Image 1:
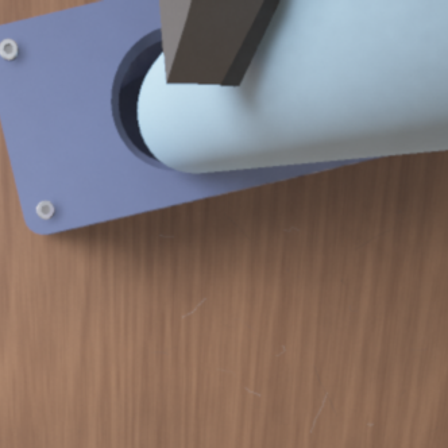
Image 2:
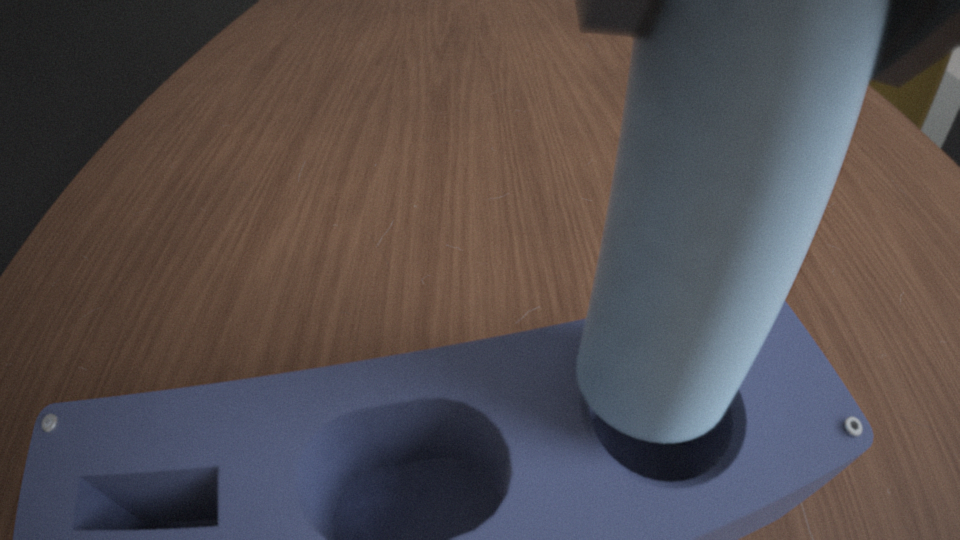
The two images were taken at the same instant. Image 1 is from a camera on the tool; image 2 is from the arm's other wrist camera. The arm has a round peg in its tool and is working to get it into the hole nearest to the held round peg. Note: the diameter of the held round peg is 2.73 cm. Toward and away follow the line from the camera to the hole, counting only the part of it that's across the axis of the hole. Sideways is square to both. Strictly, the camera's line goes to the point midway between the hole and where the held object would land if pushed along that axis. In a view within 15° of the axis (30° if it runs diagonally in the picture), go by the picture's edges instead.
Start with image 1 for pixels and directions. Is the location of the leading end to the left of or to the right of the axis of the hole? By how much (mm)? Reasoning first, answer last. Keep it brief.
Leading end at (199, 108), hole at (179, 99)
Gap along the axis ≈ 5.4 mm
Pushed straight in, it lands at (192, 114)
Its miss has a component of 14.2 px to the right
Scale that way ≈ 4.3 px/mm
Offset = 14.2 / 4.3 = 3.3 mm
=> right, 3.3 mm
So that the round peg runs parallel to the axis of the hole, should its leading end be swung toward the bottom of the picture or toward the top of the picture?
down
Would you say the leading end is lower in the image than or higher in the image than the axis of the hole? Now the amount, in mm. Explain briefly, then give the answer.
Leading end at (199, 108), hole at (179, 99)
Gap along the axis ≈ 5.4 mm
Pushed straight in, it lands at (192, 114)
Its miss has a component of 14.9 px toward the bottom of the picture
Scale that way ≈ 4.64 px/mm
Offset = 14.9 / 4.64 = 3.2 mm
=> lower, 3.2 mm
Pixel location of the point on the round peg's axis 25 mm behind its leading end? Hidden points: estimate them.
(243, 84)
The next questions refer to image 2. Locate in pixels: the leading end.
(654, 375)
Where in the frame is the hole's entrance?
(667, 406)
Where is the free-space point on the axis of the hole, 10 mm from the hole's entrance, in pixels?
(685, 374)
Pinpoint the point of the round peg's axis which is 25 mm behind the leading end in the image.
(696, 258)
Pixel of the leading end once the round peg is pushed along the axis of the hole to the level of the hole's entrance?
(646, 392)
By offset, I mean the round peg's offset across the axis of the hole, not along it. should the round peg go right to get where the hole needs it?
yes
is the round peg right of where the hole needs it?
no
